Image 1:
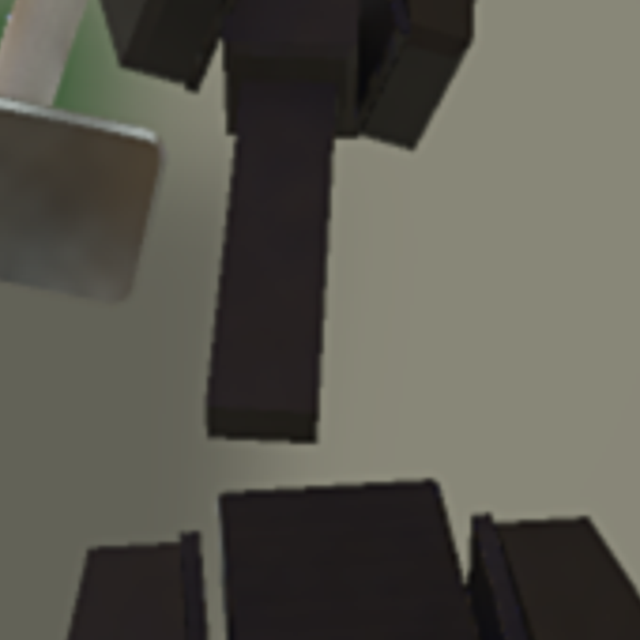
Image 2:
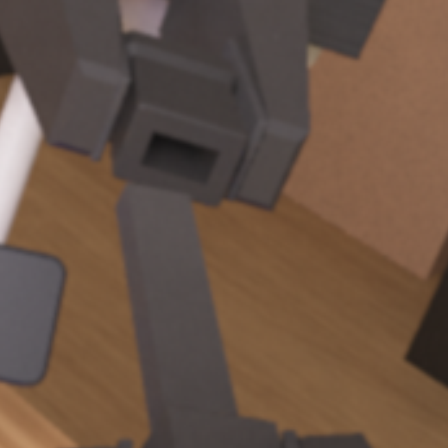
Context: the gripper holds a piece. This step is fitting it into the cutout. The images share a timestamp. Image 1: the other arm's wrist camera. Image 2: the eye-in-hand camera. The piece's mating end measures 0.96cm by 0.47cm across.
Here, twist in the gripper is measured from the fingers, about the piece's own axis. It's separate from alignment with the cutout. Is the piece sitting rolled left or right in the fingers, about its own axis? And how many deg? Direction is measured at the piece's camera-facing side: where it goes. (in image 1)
22° left
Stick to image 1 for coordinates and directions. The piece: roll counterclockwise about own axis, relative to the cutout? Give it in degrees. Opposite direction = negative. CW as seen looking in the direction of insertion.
0
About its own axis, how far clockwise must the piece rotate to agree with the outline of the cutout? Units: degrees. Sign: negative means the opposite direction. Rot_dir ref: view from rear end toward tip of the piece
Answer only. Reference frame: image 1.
0
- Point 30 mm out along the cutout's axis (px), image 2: (201, 258)
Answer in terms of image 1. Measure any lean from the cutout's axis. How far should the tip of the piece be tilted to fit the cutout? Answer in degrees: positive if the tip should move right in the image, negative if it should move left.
+11°
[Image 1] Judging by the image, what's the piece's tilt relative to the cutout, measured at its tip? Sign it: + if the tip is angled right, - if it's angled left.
-11°
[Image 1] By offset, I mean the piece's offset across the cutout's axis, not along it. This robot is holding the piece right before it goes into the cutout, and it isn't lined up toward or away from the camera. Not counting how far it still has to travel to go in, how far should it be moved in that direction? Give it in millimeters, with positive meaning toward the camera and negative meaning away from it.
-3 mm
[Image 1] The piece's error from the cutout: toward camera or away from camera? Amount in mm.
Toward camera, 3 mm.
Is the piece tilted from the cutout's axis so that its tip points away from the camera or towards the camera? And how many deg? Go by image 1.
13° away
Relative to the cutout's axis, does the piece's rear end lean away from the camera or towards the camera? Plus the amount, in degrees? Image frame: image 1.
13° towards
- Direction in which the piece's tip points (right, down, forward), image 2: [-0.06, -0.69, 0.72]
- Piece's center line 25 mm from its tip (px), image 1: (279, 211)
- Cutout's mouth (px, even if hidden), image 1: (328, 540)
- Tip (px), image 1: (261, 425)
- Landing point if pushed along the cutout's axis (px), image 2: (146, 165)
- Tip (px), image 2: (152, 200)
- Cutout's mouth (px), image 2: (180, 158)
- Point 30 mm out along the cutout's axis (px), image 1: (289, 319)
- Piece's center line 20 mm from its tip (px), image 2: (172, 307)
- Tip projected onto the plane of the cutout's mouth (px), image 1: (274, 519)
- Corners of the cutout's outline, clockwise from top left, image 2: (153, 130), (220, 151), (206, 184), (139, 164)
